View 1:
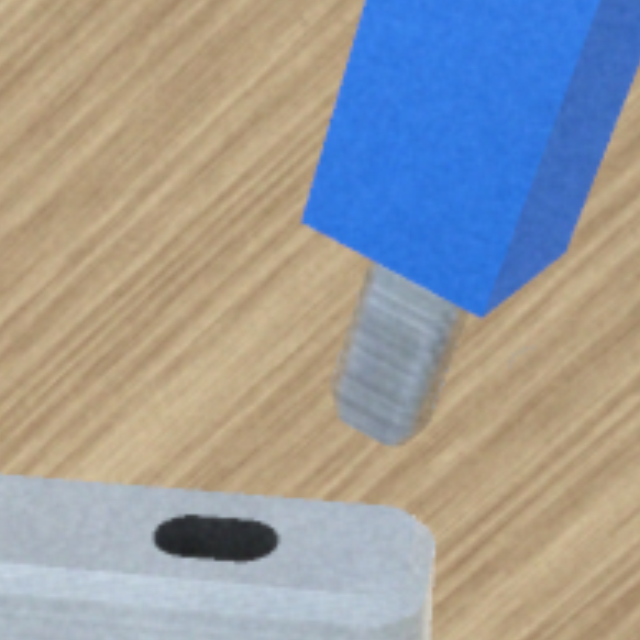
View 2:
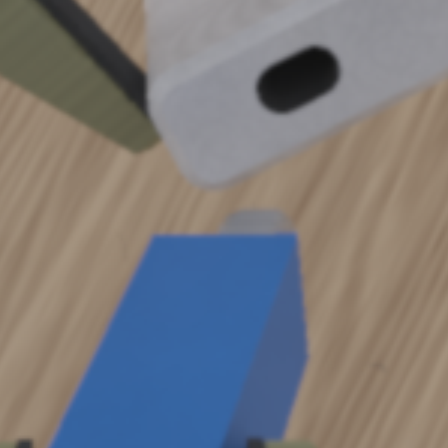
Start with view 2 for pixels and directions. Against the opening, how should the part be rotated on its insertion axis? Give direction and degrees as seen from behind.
Anticlockwise 21°
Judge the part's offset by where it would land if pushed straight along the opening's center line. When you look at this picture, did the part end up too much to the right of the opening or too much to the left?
left
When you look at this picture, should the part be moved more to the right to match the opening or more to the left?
right
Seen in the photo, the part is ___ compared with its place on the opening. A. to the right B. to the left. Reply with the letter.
B
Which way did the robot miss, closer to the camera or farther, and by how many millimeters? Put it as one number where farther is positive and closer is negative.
+12 mm
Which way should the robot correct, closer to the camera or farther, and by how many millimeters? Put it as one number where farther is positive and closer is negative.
-12 mm
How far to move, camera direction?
12 mm toward the camera.
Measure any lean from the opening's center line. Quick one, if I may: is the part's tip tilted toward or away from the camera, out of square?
Toward
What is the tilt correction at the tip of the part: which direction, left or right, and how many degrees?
Left, 15°
